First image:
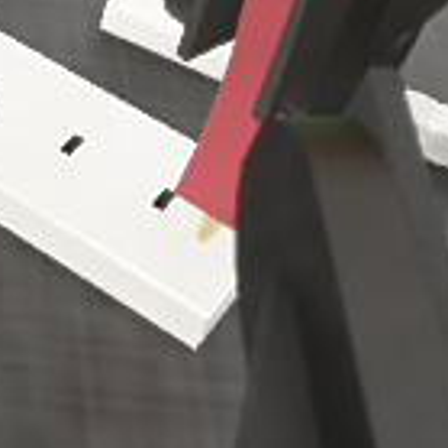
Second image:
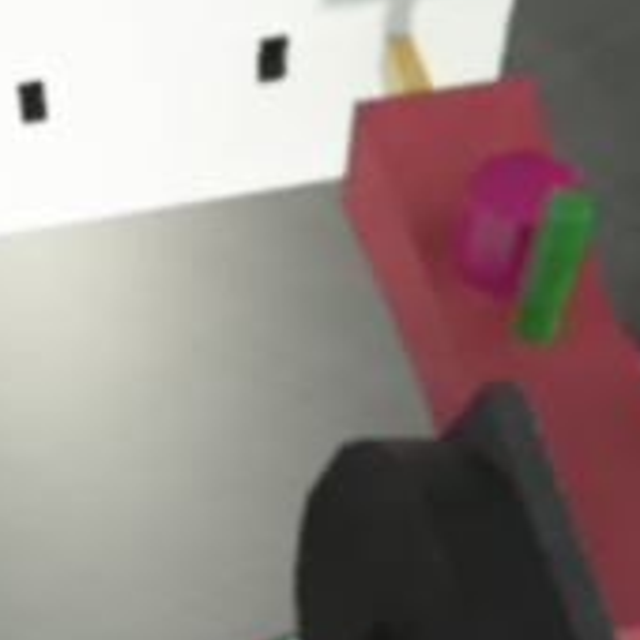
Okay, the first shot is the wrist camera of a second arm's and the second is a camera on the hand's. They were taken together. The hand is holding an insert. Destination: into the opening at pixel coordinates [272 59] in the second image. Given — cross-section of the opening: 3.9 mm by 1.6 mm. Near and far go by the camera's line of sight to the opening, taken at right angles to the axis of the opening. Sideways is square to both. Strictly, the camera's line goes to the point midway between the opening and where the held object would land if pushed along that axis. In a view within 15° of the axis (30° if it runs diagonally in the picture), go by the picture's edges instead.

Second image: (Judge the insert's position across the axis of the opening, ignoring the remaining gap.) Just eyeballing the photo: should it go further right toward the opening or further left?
It should go further left.
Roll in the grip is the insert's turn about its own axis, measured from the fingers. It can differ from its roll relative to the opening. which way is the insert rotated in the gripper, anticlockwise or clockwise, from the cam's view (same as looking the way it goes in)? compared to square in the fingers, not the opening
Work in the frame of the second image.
anticlockwise
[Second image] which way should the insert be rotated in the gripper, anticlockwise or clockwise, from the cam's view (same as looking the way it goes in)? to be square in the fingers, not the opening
clockwise
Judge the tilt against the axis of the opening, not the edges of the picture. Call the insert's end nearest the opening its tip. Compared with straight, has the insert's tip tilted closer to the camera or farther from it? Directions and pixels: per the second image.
Farther from the camera.
